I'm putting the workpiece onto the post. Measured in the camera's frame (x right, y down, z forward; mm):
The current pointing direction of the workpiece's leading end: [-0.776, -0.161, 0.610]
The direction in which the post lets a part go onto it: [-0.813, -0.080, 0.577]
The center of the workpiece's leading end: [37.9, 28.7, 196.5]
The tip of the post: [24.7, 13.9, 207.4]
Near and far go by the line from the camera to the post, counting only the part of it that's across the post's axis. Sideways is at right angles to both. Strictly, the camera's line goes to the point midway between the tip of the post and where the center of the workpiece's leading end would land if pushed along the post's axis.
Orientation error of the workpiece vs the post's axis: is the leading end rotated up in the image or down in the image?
up
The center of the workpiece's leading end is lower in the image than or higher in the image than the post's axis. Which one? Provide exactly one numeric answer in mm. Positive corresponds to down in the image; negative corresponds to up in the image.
+13.4
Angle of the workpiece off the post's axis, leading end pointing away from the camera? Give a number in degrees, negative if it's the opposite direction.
+2
